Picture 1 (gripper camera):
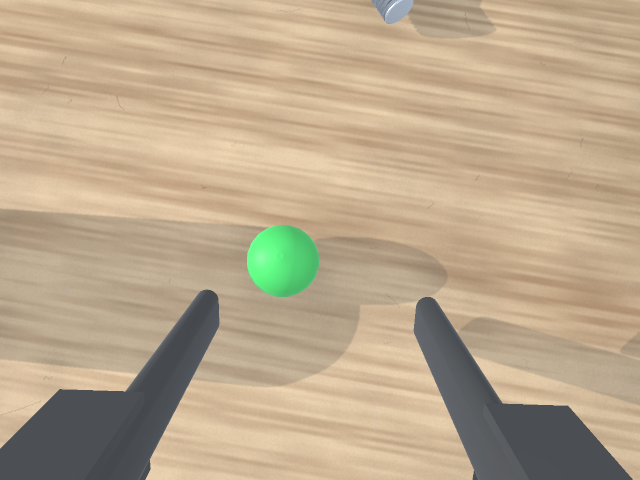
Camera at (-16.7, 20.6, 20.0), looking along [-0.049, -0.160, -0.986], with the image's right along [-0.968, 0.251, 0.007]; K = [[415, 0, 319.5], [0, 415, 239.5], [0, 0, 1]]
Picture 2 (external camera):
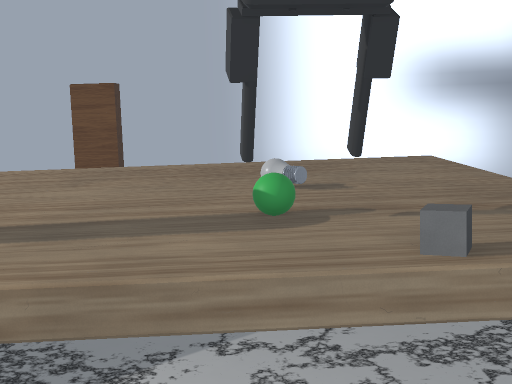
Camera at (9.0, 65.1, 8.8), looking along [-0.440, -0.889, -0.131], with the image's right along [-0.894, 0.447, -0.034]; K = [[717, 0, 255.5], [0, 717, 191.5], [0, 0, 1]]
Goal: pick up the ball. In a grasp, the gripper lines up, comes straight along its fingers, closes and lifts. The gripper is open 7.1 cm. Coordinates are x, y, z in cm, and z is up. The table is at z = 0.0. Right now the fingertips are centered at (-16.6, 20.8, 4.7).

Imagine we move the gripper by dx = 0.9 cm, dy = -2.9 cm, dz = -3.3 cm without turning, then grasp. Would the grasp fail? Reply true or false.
false

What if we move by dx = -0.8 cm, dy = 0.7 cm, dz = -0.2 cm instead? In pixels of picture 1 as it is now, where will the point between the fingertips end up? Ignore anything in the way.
(343, 328)

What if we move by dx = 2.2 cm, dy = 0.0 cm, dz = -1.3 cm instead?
(261, 329)

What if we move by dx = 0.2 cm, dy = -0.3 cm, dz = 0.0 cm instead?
(308, 307)
